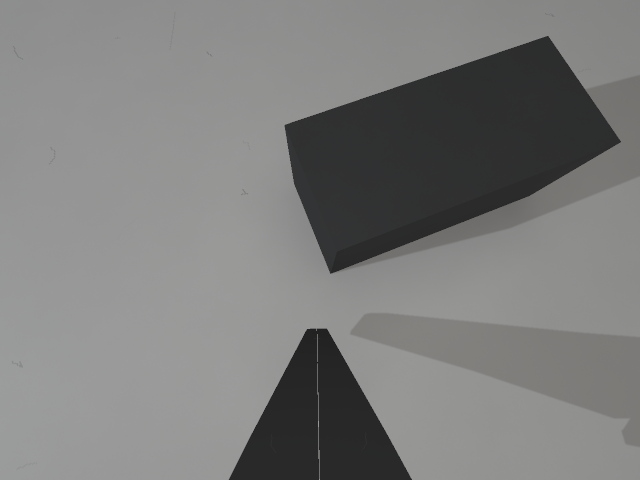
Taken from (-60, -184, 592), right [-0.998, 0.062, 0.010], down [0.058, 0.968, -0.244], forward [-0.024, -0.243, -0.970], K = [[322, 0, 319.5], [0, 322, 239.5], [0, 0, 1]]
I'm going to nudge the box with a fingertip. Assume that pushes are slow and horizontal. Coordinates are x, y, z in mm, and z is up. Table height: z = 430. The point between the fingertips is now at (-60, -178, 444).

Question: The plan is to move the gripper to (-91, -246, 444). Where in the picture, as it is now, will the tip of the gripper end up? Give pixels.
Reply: (372, 189)

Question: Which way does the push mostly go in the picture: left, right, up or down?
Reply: up

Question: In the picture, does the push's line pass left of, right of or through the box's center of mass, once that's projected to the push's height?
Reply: Left of it

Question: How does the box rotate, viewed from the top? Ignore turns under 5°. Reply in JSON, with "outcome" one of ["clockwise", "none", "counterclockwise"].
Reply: {"outcome": "clockwise"}

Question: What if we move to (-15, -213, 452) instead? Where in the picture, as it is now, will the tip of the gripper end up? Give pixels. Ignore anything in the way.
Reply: (211, 259)
